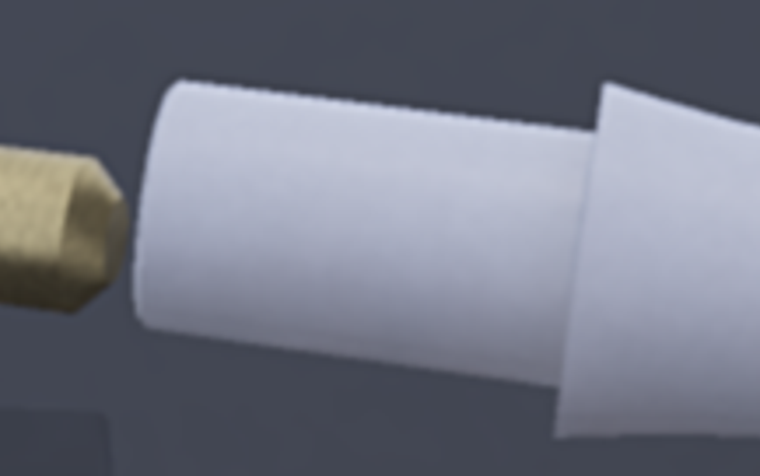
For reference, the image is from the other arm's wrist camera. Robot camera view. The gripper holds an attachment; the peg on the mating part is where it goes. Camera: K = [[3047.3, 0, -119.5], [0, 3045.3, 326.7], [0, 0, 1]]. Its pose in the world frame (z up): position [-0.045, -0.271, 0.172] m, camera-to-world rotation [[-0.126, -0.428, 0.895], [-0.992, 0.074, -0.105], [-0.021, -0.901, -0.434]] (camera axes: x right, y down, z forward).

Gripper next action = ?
Tilt the attachment's back end 6° toward the camera, pivoting on its leading end. Move the attachment 2 mm down in the image and 1 mm away from the camera. Then push it straight on.
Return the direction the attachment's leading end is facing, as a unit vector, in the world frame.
[0.38, 0.92, 0.05]
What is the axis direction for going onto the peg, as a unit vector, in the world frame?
[0.47, 0.88, 0.00]
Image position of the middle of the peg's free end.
(116, 241)
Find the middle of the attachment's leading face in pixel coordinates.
(158, 204)
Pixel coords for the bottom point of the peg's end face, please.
(110, 284)
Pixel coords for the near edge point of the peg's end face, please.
(104, 240)
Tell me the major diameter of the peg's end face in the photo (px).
87 px
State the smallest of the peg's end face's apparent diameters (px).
22 px
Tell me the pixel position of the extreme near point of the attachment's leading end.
(140, 201)
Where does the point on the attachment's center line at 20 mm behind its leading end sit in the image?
(598, 263)
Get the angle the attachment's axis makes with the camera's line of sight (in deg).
82°
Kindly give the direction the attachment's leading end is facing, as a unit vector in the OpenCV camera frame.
[-0.96, -0.14, 0.22]
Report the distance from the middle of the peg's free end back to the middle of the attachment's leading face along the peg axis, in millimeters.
2 mm
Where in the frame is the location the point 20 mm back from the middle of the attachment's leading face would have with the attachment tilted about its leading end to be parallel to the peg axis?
(596, 260)
